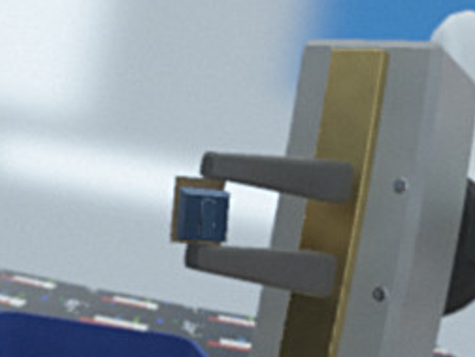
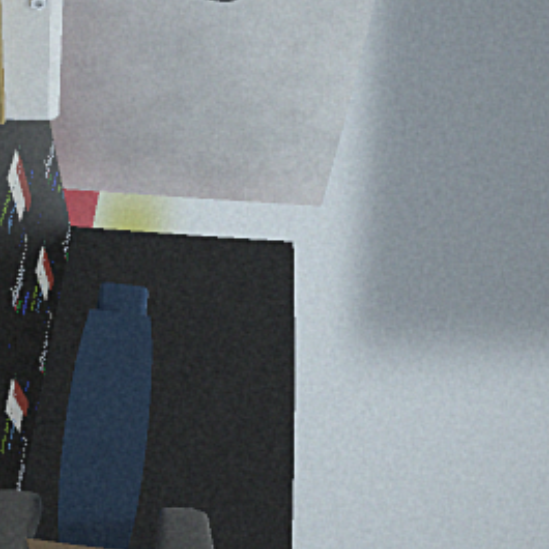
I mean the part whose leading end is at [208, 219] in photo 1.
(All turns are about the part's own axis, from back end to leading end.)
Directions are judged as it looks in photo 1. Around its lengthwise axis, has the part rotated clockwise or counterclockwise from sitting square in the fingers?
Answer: counterclockwise

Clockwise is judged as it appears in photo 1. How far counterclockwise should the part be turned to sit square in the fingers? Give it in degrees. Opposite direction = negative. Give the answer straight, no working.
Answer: -5

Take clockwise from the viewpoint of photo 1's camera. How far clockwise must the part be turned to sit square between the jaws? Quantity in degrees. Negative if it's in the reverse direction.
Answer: 5
